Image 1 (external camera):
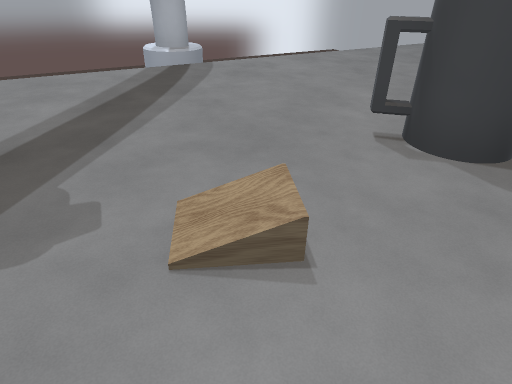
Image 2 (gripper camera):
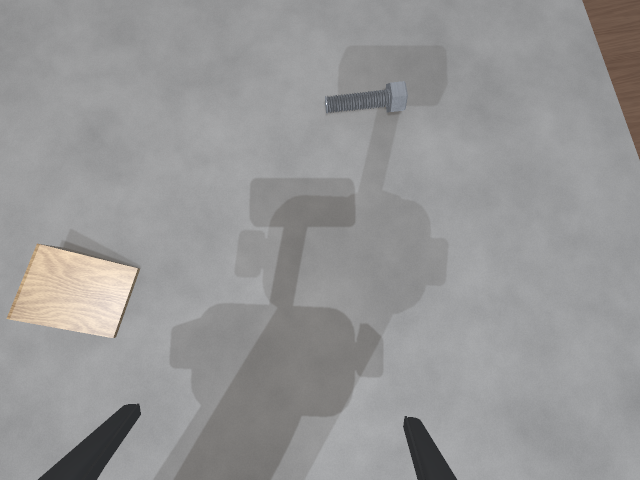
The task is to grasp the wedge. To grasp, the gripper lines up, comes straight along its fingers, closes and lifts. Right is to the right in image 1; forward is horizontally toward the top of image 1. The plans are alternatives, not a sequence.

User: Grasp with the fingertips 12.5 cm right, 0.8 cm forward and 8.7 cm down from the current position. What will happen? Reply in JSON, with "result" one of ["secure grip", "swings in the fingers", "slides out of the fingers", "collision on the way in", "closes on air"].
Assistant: {"result": "collision on the way in"}

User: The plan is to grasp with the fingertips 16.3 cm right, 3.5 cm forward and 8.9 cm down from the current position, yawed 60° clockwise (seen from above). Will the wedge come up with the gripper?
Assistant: No

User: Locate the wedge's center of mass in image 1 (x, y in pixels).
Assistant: (249, 216)

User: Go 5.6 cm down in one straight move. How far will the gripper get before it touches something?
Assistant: All the way
